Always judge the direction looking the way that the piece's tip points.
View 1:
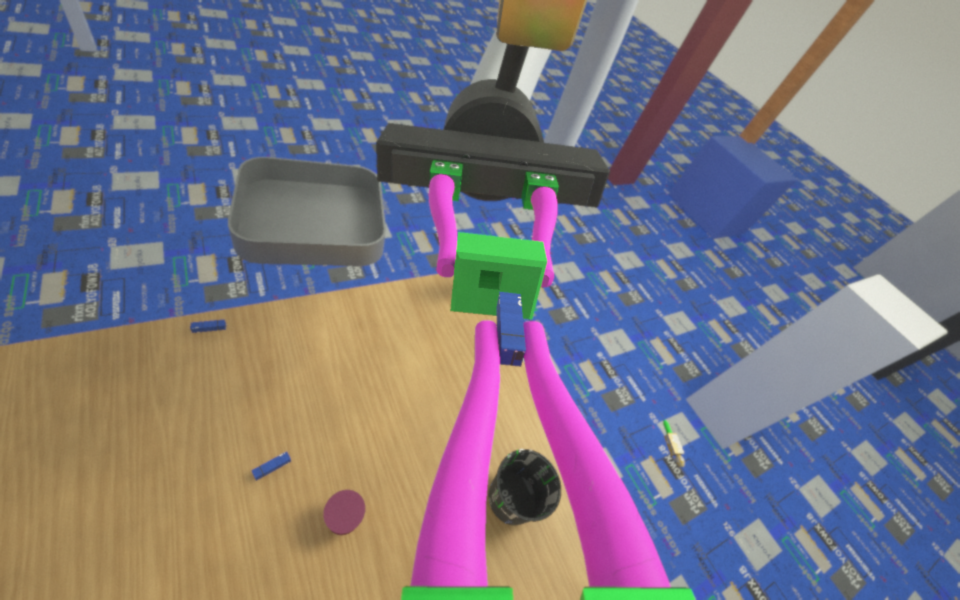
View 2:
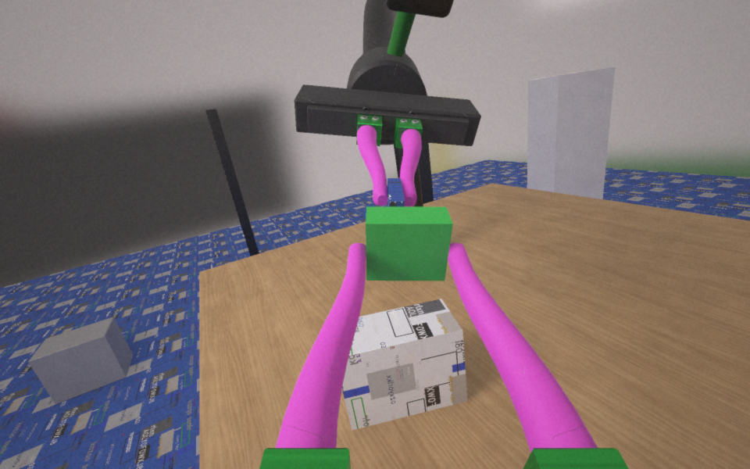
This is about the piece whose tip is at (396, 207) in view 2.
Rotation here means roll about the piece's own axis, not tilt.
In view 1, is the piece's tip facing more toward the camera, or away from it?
Away

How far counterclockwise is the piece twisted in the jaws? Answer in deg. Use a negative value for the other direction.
-6
